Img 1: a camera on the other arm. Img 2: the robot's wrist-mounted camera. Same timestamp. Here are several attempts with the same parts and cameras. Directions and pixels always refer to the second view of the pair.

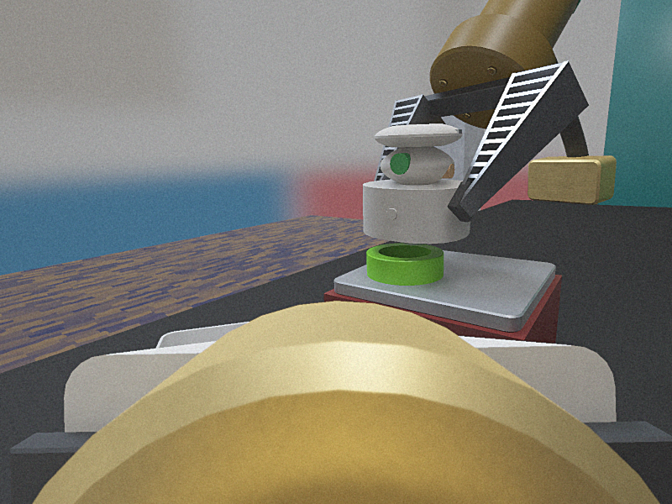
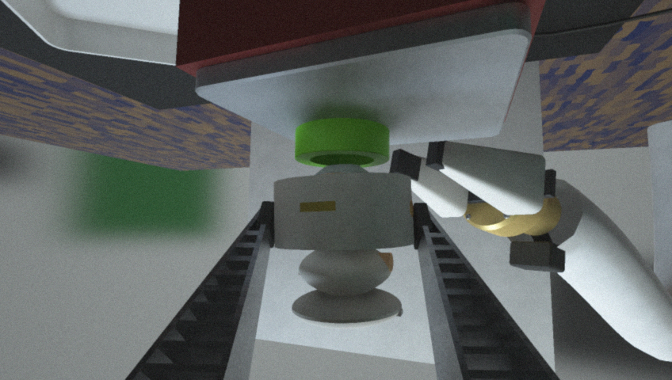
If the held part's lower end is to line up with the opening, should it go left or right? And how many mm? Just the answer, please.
0.0 mm
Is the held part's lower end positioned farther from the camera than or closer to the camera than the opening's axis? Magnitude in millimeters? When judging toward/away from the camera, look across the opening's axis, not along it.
Closer, 7.5 mm
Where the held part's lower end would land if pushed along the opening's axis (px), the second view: (342, 157)

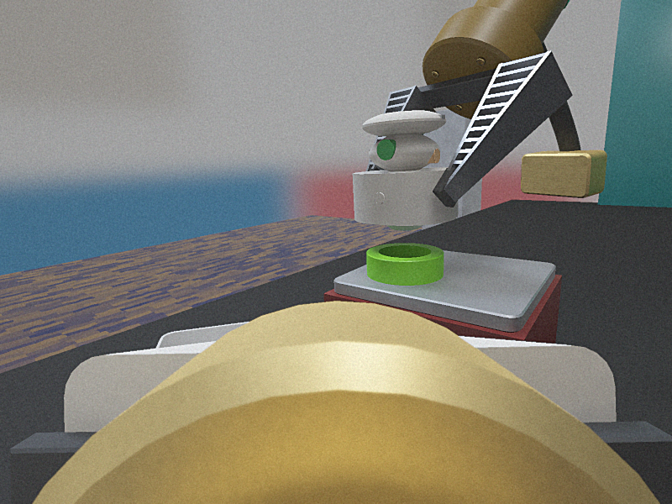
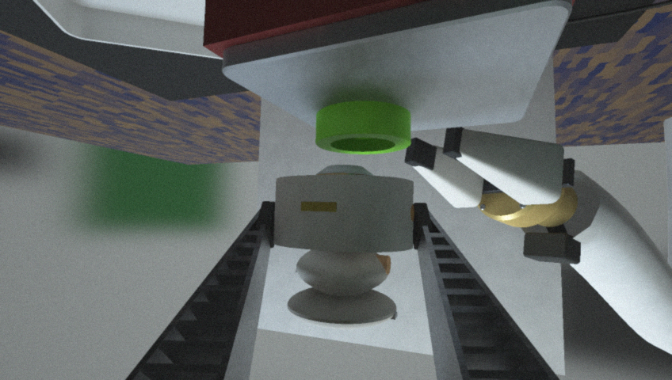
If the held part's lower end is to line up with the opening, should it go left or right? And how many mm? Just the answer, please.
Right, 7.6 mm
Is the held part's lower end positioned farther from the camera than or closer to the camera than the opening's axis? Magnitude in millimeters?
Closer, 7.4 mm
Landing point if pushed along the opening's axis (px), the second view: (345, 141)

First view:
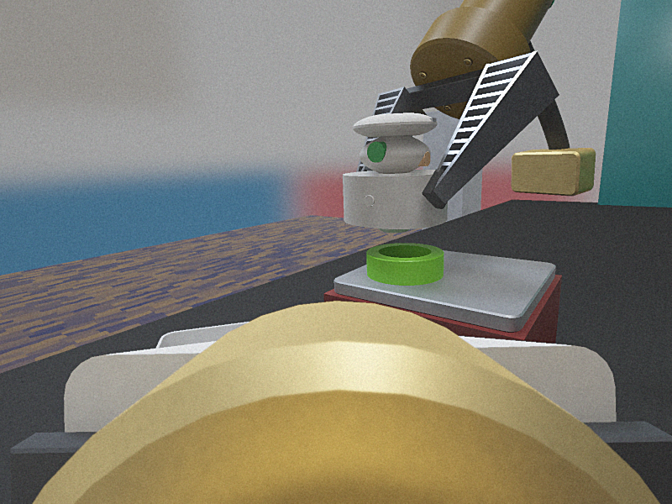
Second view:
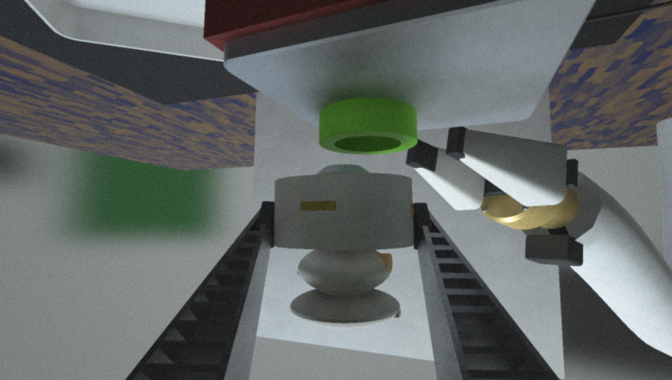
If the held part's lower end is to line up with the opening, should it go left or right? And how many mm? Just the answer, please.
Right, 10.5 mm
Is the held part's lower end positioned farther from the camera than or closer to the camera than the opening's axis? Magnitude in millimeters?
Closer, 2.1 mm
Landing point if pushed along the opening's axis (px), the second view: (343, 143)
